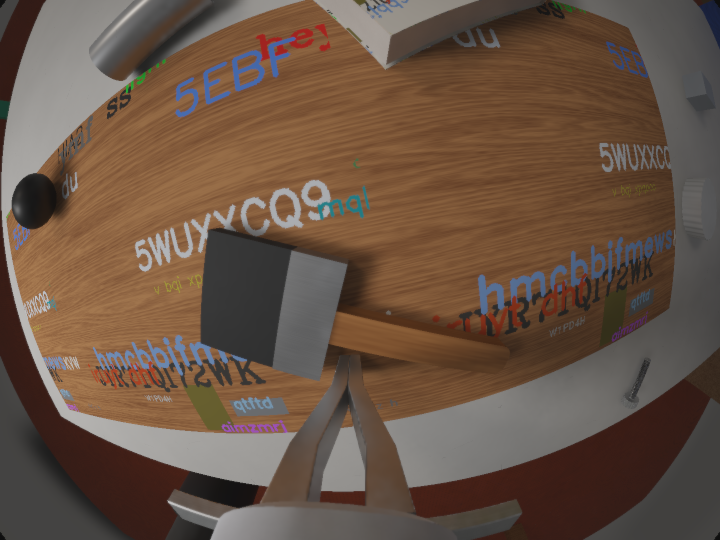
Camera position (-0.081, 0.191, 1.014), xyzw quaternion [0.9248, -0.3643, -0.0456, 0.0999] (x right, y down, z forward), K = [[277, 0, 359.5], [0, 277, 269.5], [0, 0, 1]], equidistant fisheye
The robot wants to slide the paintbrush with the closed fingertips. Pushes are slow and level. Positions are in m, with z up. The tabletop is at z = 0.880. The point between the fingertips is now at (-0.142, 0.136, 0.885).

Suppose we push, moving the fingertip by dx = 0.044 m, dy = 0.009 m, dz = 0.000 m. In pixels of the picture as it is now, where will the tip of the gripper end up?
(403, 302)

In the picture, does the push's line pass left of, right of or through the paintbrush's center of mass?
Right of it

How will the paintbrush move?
It slides, and turns counterclockwise by about 25° (seen from above).
